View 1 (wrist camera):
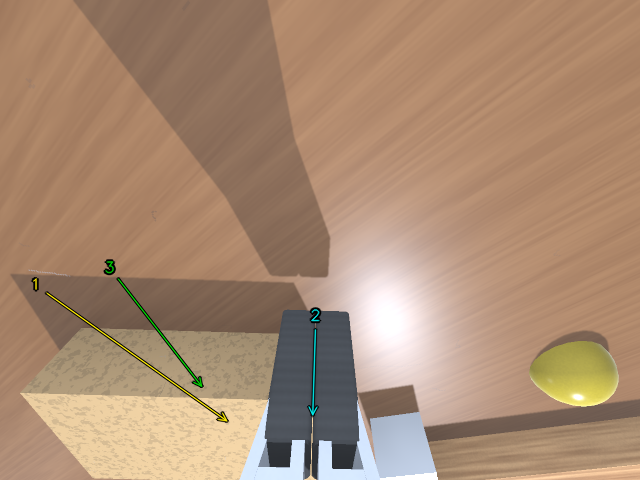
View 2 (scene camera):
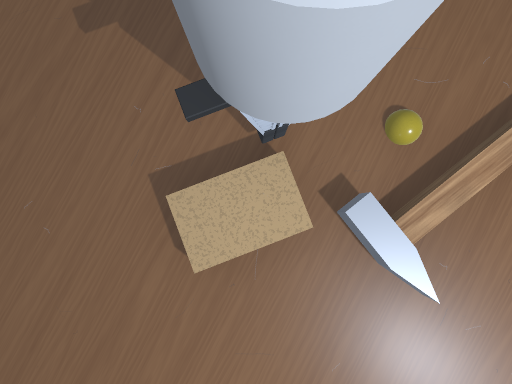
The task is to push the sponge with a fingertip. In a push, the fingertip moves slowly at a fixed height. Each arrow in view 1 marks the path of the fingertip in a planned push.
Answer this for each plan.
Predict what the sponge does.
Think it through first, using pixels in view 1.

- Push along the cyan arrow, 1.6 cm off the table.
Center of mass: [203, 408]
Path: [315, 329] to [312, 414]
Looking along the push, its line passes 4.6 cm left of the center of mass.
Pushing on the left turns it clockwise.
Answer: It slides, and turns clockwise by about 25° (seen from above).
